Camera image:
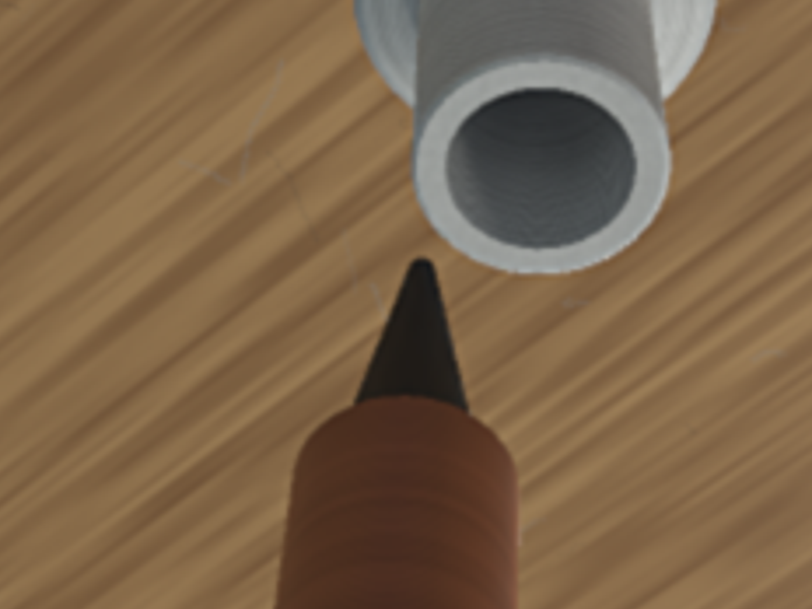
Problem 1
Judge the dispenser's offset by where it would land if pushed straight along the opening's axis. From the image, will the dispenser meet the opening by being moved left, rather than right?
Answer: No

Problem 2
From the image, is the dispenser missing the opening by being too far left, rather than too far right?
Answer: Yes

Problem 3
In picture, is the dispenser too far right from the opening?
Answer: No

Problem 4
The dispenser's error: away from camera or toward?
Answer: Away from the camera.

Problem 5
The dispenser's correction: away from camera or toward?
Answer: Toward the camera.

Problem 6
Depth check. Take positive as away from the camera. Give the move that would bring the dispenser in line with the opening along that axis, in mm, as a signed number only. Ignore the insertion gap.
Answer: -1.3
